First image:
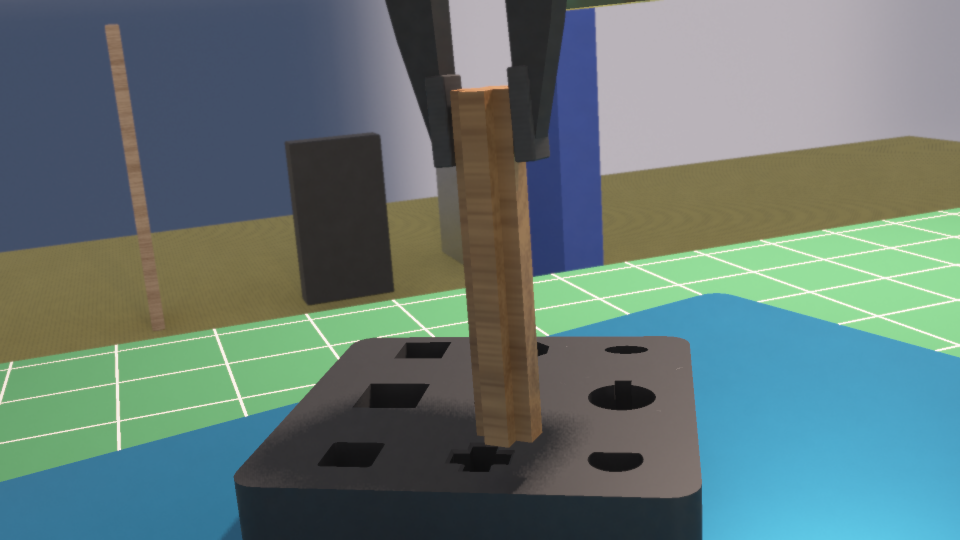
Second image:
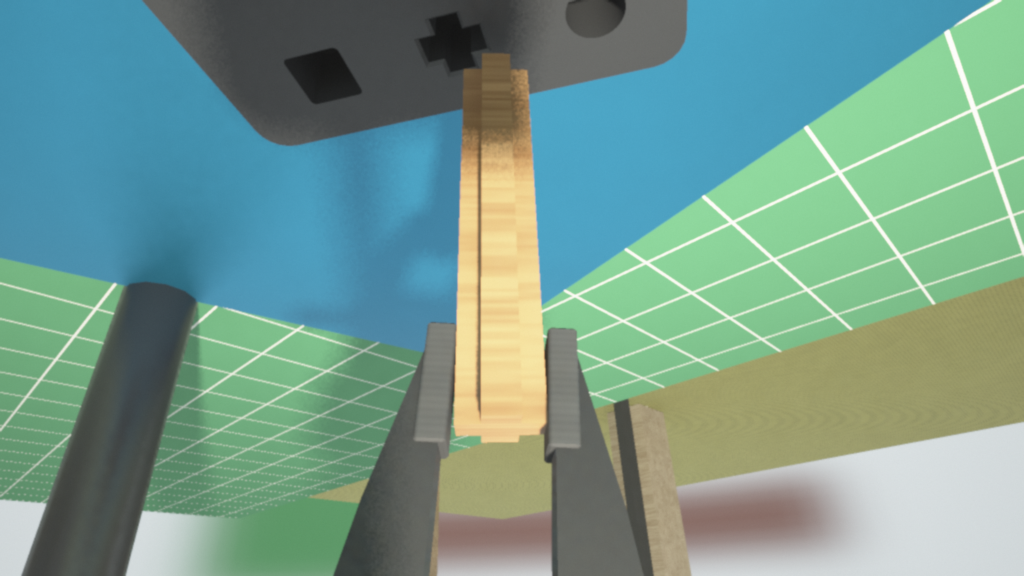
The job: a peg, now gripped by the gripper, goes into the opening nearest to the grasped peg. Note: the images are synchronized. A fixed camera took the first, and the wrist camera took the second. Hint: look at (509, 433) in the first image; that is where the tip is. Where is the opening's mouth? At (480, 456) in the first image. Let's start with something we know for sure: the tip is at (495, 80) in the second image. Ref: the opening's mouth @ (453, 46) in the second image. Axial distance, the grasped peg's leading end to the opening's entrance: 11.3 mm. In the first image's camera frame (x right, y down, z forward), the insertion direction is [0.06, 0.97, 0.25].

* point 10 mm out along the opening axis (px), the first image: (478, 428)
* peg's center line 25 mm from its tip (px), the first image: (504, 358)
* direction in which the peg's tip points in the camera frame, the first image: [0.07, 0.97, 0.24]
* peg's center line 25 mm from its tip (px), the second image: (496, 140)
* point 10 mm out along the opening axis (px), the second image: (452, 67)
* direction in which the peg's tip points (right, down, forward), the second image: [-0.02, -0.86, 0.51]
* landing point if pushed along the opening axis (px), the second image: (494, 55)
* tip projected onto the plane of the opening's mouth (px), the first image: (511, 466)

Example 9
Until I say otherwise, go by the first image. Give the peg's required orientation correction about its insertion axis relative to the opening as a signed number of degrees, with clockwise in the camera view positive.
-16°

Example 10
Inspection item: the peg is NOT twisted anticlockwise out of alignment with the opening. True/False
True

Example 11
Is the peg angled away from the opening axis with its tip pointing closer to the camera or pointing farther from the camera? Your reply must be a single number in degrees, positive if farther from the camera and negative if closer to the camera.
-1

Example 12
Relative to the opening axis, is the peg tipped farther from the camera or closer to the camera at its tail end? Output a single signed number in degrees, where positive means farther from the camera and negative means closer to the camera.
1

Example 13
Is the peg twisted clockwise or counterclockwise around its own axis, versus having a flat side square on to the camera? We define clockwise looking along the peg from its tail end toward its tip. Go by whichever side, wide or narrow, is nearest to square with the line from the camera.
clockwise

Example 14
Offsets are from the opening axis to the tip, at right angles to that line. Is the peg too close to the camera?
Yes.

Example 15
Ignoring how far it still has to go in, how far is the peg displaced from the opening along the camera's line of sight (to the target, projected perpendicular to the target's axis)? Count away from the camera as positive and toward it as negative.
-9 mm

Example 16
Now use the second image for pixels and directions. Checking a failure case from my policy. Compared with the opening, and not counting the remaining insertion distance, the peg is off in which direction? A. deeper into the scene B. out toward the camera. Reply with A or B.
A
